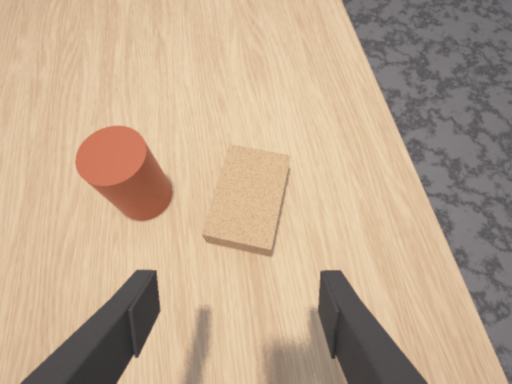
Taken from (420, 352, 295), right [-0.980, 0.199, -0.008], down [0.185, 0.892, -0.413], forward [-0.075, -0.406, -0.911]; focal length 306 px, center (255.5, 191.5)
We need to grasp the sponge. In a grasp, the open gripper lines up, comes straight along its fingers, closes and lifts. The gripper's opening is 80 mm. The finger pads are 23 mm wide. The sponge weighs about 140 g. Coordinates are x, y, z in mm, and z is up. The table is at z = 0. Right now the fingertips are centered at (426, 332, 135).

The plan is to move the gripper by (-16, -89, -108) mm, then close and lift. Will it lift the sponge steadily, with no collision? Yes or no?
Yes

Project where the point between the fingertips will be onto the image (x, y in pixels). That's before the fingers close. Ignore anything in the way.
(245, 204)

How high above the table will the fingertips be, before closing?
27 mm

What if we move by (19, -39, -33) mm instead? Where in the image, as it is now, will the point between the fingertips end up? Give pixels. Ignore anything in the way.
(201, 241)

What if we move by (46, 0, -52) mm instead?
(173, 315)
